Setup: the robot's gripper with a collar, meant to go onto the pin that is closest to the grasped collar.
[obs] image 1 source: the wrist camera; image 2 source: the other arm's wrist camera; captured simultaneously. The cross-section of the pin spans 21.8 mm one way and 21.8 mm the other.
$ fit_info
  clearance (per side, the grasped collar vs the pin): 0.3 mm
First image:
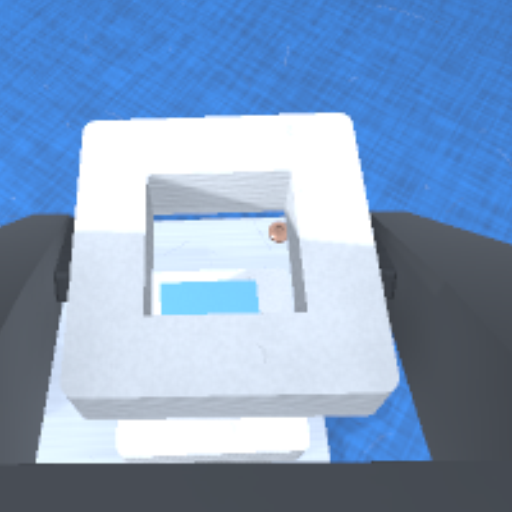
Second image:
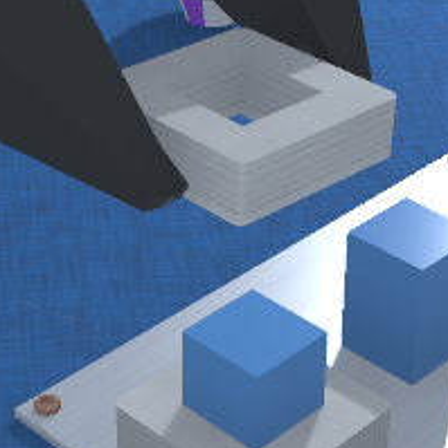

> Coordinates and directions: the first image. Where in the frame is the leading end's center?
[221, 274]
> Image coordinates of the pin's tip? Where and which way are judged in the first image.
[211, 328]
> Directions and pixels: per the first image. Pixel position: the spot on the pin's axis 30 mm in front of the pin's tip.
[216, 274]
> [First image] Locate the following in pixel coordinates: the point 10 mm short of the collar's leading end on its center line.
[221, 248]
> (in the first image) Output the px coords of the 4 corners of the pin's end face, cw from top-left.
[160, 282], [256, 279], [266, 378], [162, 382]
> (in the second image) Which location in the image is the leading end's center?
[239, 149]
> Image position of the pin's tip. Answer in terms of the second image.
[254, 331]
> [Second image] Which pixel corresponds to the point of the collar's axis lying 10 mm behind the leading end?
[241, 104]
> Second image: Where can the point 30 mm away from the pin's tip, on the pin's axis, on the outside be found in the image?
[257, 212]
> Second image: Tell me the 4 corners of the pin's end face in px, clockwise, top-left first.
[181, 331], [252, 289], [327, 332], [257, 378]
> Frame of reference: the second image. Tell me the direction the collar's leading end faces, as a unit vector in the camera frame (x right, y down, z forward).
[-0.01, 0.89, 0.46]
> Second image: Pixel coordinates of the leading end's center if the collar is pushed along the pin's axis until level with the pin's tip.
[236, 320]
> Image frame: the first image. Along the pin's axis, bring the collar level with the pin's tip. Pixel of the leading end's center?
[212, 353]
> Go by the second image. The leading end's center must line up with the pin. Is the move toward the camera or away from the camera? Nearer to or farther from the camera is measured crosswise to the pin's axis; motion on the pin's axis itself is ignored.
toward
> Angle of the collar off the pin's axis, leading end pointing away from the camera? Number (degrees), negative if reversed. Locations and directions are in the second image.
-2
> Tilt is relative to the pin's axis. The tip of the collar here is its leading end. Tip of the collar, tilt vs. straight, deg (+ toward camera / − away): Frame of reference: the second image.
2°
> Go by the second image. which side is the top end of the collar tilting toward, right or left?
right
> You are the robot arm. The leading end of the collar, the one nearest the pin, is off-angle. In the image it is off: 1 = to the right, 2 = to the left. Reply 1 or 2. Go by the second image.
2
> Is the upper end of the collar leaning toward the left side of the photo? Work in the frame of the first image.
Yes
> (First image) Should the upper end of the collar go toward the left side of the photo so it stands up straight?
No
